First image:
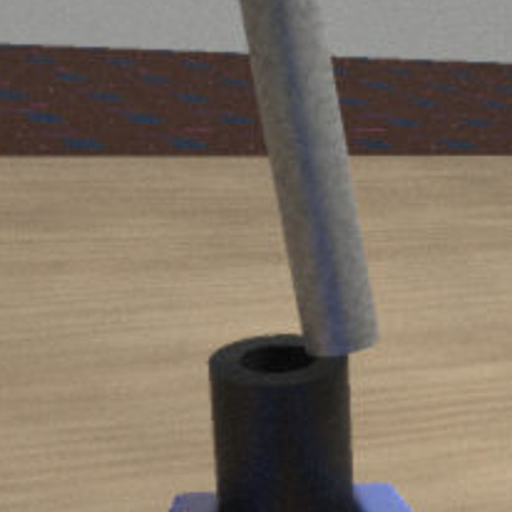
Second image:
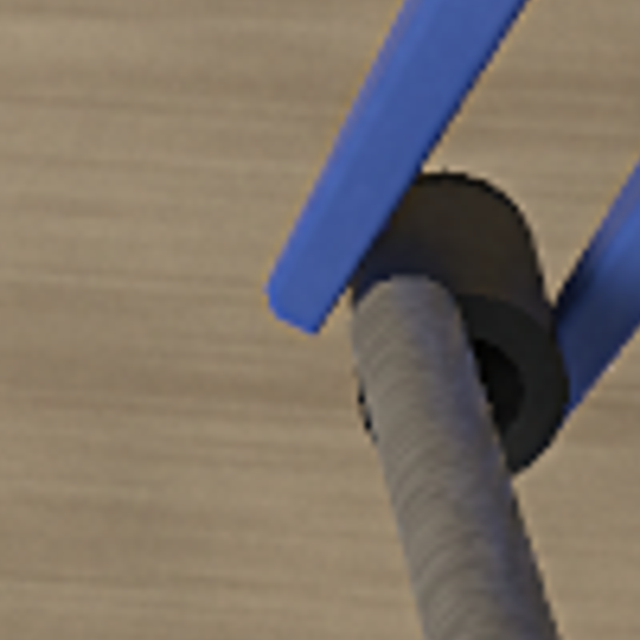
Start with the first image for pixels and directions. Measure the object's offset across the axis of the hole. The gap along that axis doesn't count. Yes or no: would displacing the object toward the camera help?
No
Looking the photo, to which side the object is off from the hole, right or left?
Right
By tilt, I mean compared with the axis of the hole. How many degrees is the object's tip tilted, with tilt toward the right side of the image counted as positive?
8°
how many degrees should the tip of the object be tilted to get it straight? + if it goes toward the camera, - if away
-4°
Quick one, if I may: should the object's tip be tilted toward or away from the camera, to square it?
Away
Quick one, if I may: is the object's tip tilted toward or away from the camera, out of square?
Toward
